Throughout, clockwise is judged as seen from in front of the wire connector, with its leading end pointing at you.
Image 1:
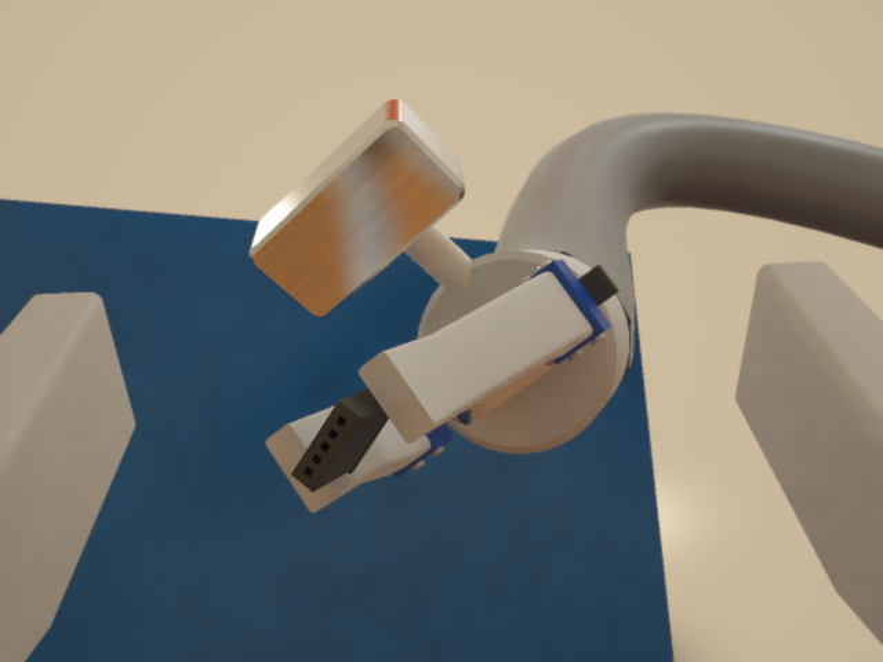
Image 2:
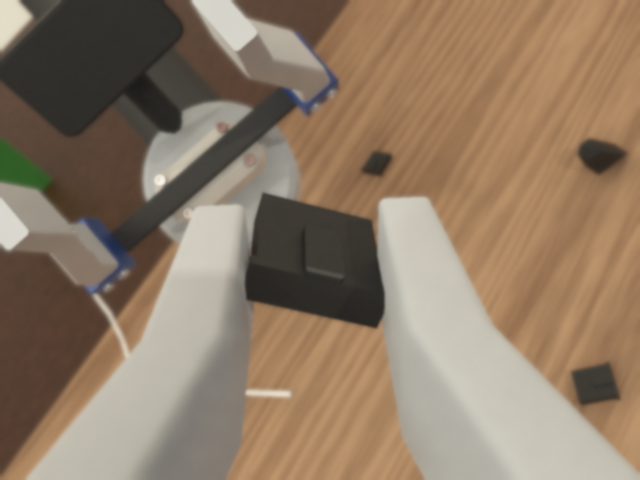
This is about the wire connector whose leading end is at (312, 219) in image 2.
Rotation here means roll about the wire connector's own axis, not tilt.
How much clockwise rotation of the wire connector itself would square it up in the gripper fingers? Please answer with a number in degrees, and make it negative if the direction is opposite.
19
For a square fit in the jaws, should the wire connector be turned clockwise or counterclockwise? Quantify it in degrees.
Clockwise, 19°
